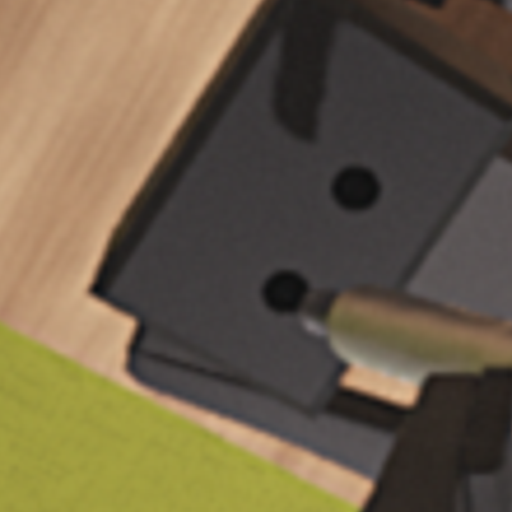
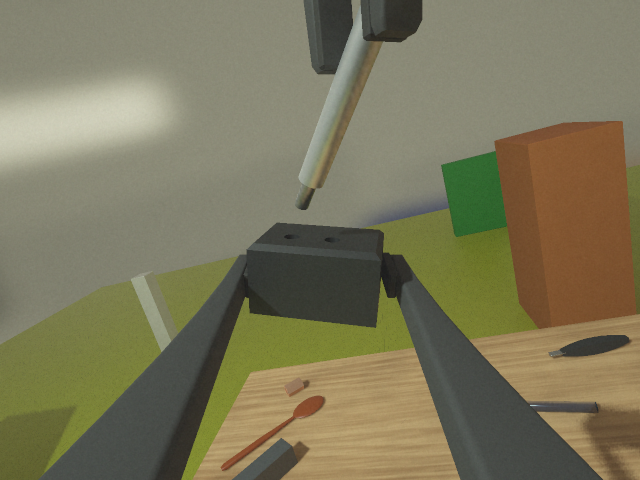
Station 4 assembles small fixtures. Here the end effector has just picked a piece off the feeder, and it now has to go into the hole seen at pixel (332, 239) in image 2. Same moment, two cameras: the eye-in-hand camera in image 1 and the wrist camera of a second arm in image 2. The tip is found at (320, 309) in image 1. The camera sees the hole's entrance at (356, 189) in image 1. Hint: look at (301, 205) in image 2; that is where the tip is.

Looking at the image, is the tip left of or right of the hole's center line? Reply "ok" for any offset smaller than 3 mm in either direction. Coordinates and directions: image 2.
left
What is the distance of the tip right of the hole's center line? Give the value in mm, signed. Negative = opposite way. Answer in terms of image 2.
-8
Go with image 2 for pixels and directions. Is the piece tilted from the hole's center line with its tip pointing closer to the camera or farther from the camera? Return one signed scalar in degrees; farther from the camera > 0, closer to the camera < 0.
22
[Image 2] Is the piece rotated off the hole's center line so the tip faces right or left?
left
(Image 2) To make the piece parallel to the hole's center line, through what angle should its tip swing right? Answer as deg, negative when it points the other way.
18
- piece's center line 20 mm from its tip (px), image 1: (444, 349)
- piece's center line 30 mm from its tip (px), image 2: (345, 92)
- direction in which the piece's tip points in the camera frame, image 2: [-0.33, 0.71, 0.62]
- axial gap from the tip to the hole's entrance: 9 mm
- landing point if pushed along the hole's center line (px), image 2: (301, 239)
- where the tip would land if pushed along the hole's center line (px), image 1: (321, 273)
